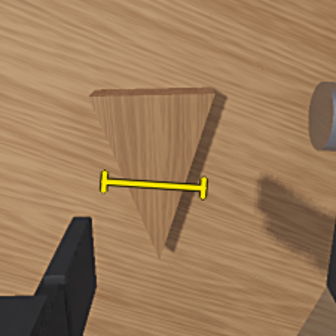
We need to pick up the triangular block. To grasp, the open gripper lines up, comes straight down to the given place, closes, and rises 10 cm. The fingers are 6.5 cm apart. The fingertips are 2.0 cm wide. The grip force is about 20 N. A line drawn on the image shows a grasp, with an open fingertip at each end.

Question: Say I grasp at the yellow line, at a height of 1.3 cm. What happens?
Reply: It's held firmly, and lifts cleanly.
